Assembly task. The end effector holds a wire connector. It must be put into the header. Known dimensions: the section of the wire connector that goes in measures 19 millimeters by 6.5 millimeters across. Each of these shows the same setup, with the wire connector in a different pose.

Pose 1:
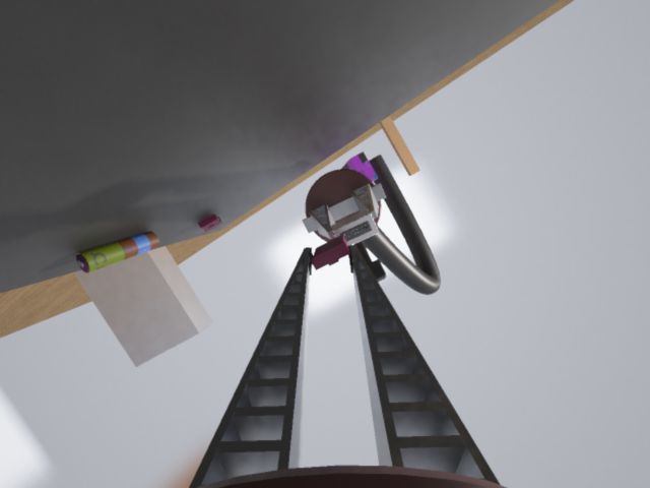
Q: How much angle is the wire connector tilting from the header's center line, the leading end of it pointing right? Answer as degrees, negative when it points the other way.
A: +2
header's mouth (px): x=355, y=231

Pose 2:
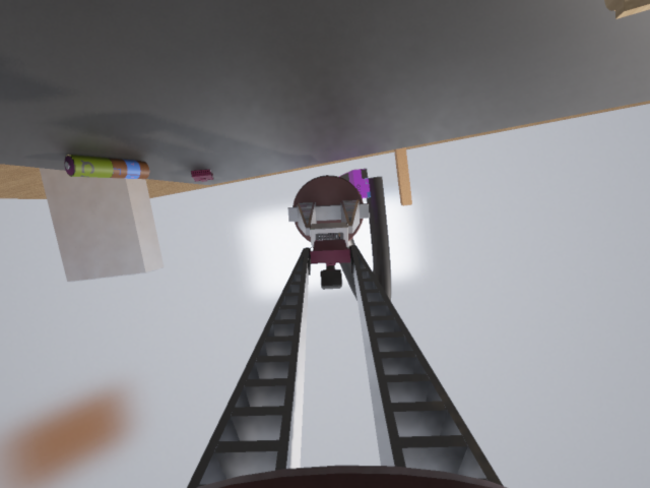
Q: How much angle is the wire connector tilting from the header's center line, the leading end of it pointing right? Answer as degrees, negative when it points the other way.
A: 0
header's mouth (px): x=329, y=237

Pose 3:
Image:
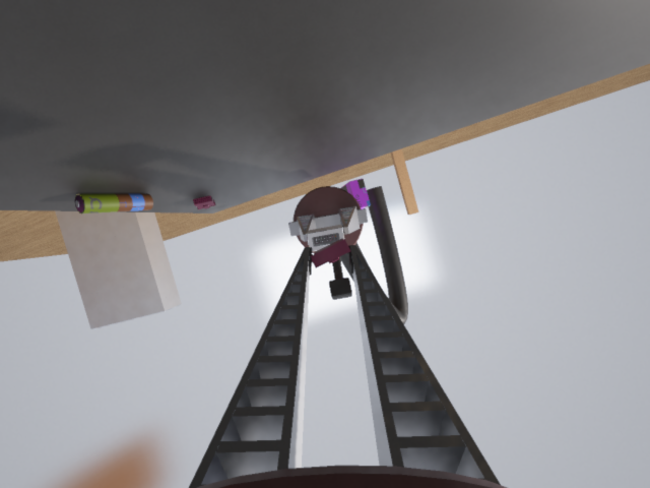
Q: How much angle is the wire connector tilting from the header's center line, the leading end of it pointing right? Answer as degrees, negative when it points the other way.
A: +1
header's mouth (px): x=326, y=239

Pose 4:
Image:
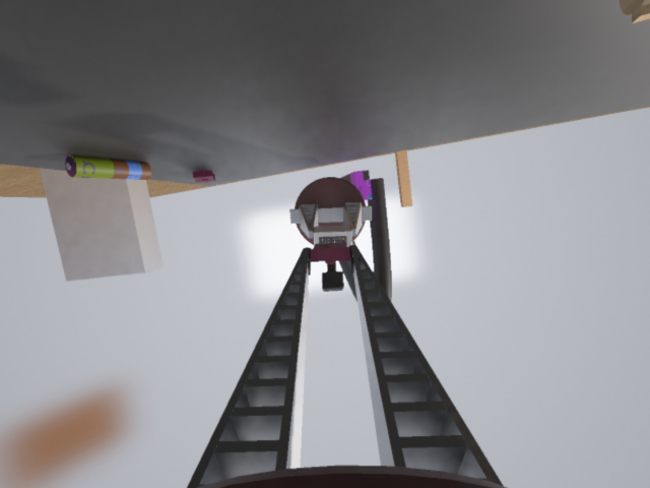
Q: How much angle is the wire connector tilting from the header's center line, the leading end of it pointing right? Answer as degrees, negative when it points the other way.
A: +1
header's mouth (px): x=332, y=241

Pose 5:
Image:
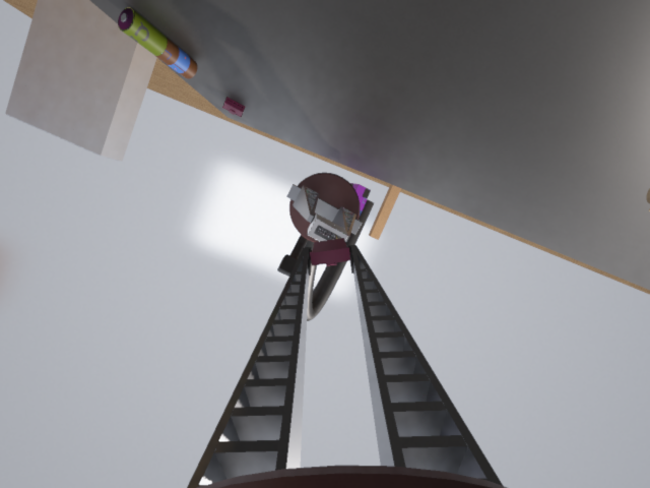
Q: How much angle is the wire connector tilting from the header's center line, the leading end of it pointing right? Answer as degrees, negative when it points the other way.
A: +2
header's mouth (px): x=327, y=235

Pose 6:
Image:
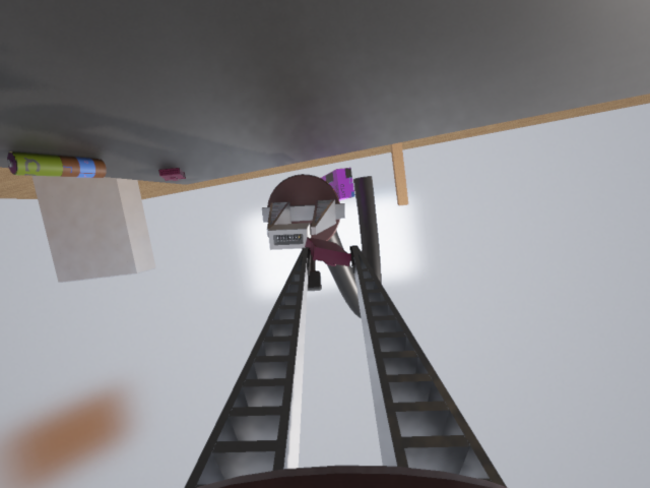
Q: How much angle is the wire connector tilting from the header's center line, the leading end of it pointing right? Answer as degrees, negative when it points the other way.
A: -15
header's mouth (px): x=288, y=239

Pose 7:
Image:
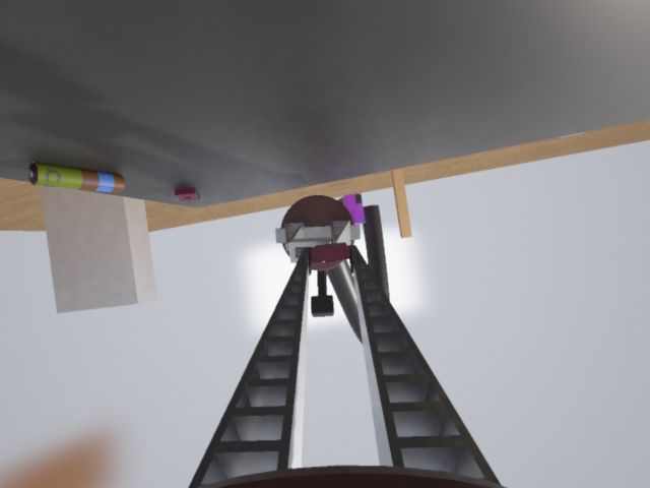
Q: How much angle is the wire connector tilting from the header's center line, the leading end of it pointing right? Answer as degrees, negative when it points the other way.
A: +1
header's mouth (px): x=310, y=252

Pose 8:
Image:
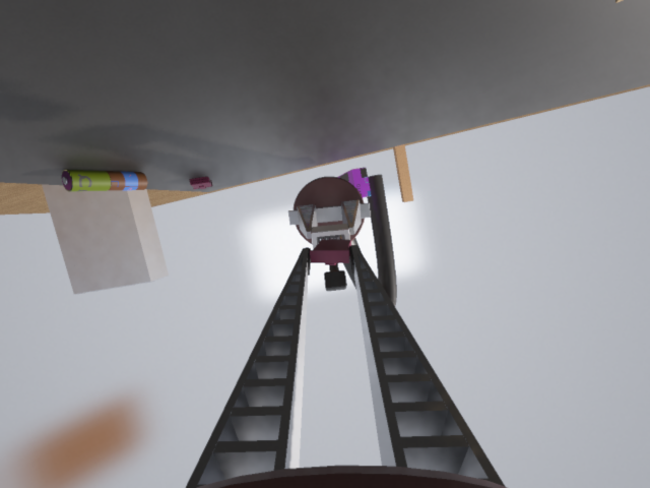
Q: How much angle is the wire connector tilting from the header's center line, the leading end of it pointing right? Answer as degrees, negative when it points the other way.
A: +9
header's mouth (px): x=331, y=240
